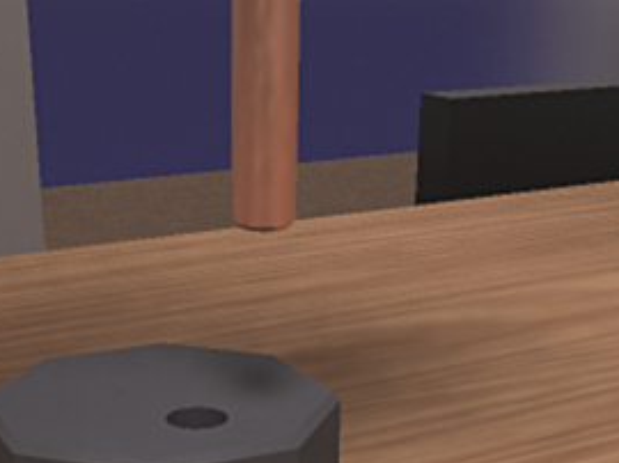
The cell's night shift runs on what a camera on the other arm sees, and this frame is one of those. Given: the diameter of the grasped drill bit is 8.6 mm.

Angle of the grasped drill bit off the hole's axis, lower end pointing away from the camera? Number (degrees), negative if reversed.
1
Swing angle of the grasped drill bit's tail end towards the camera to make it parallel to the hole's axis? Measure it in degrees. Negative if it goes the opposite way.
-1
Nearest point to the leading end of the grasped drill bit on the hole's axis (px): [192, 230]
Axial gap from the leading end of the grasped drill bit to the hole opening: 26.6 mm
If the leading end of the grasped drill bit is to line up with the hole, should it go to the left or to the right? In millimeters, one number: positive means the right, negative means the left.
-9.6
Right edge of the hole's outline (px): [228, 417]
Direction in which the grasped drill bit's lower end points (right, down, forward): [-0.01, 0.89, 0.46]
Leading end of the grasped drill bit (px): [263, 226]
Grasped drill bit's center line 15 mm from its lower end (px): [264, 110]
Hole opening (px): [197, 418]
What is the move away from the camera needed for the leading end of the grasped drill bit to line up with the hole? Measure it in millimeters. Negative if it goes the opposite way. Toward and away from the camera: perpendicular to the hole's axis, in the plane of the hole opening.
-3.0
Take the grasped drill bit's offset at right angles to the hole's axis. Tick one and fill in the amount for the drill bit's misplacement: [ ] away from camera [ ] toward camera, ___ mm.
Away from camera, 3.0 mm
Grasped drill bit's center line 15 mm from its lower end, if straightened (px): [264, 110]
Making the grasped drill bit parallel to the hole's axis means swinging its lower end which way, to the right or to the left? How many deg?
0 degrees
